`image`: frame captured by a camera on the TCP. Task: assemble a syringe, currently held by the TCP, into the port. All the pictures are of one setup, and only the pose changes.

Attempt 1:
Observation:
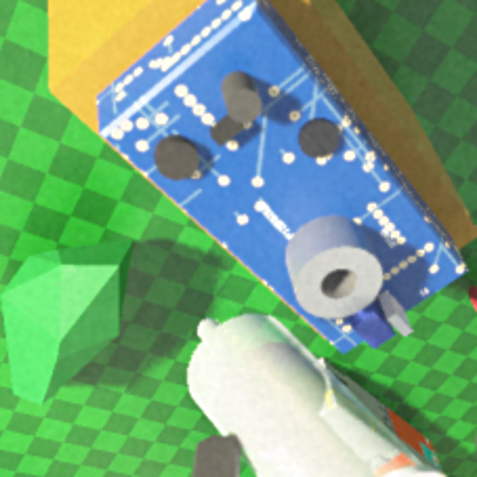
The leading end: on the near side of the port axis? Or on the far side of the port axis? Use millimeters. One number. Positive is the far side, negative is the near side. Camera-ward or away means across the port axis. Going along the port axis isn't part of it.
-6
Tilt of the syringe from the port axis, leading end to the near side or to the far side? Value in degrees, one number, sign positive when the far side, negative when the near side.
2
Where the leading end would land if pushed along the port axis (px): (201, 294)
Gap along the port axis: 10 mm

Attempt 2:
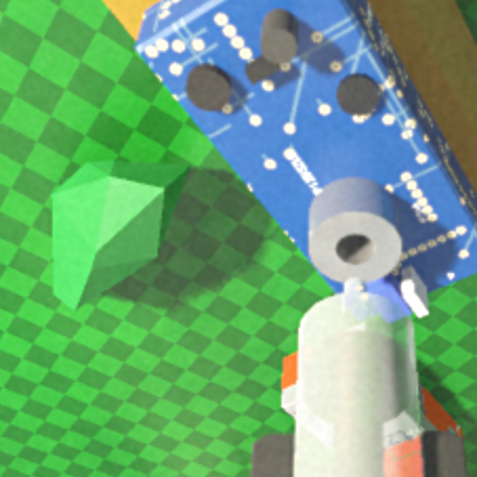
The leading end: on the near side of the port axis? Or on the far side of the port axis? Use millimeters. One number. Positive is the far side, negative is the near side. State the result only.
0
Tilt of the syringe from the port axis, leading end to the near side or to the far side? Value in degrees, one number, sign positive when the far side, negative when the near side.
0
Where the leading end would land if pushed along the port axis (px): (355, 249)
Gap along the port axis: 10 mm

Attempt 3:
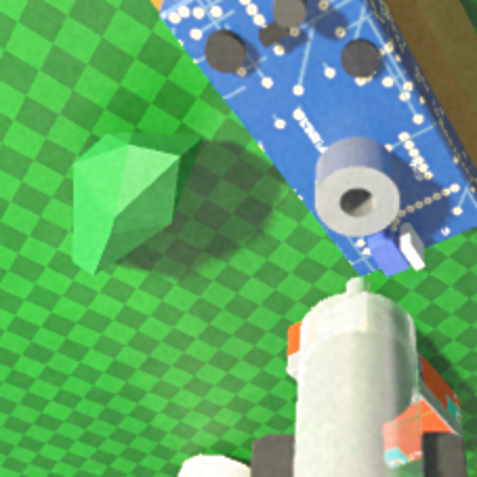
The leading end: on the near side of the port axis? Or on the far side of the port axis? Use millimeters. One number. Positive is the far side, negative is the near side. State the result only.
-4
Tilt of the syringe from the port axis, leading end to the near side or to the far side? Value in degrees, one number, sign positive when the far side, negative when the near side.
0
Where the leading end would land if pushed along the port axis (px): (356, 185)
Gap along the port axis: 30 mm

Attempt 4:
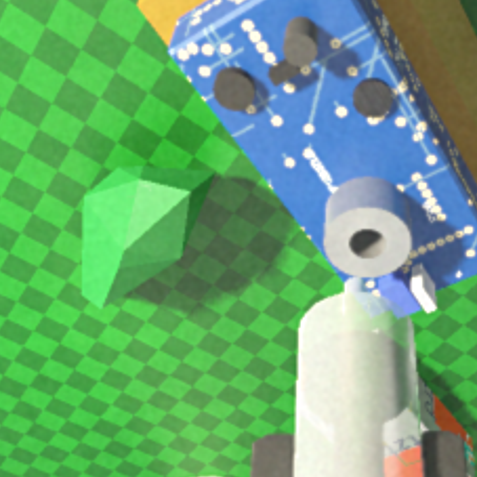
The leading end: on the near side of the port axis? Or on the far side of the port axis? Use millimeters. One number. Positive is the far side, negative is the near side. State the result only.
-5
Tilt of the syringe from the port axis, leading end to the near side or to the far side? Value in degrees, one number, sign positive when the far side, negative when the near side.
-2
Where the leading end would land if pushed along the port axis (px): (357, 221)
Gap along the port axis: 19 mm

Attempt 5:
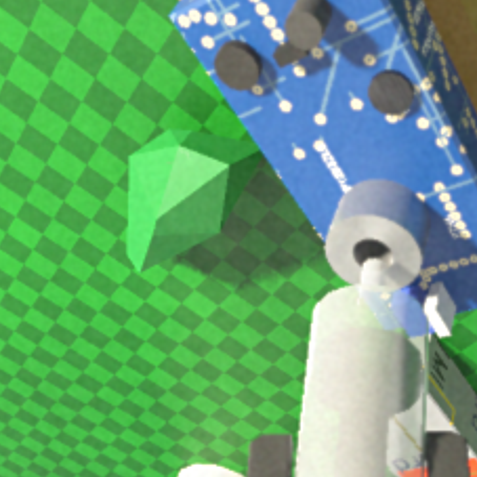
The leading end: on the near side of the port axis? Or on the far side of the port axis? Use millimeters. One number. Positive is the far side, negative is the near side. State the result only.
0
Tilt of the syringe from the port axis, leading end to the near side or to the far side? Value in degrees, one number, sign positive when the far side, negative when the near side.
-6
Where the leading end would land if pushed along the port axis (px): (378, 257)
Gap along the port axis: 2 mm

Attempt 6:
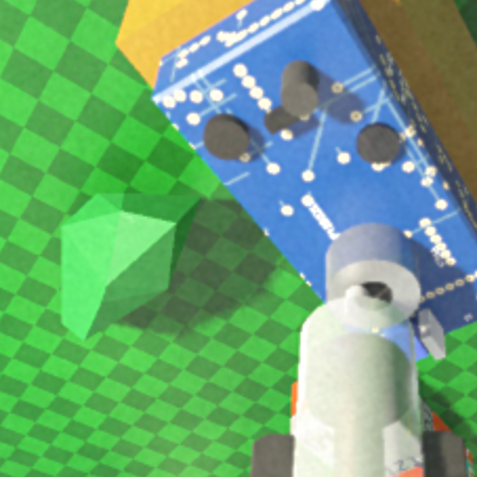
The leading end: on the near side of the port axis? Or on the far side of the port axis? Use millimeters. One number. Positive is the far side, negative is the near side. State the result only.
-2
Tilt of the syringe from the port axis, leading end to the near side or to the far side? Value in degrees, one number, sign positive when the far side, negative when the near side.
3
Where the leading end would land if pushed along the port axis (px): (357, 289)
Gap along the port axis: 1 mm

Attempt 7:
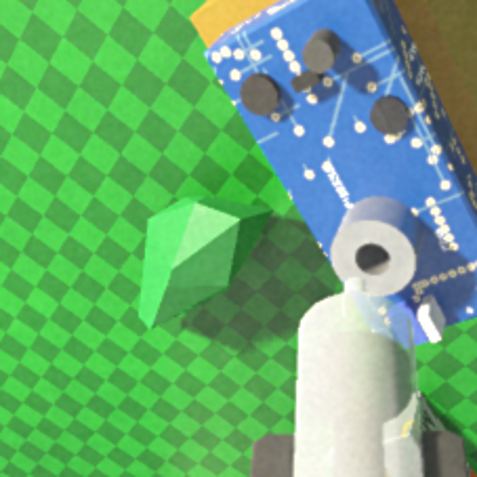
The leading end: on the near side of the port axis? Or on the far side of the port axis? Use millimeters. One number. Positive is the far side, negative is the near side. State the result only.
-6
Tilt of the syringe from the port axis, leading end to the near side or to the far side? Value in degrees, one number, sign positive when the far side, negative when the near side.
-6
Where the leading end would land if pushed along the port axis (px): (376, 232)
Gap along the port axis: 20 mm

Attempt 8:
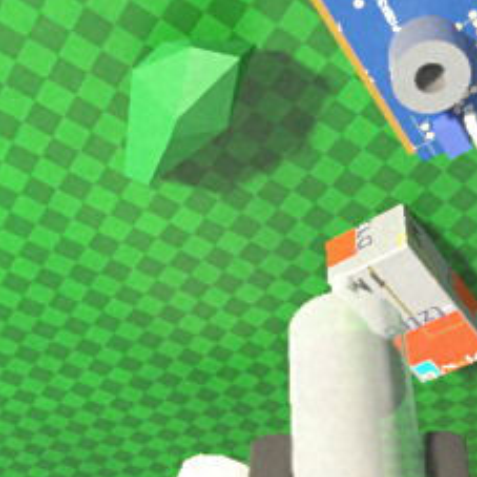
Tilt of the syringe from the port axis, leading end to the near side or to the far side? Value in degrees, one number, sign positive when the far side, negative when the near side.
0
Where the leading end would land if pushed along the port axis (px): (334, 89)
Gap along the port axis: 61 mm
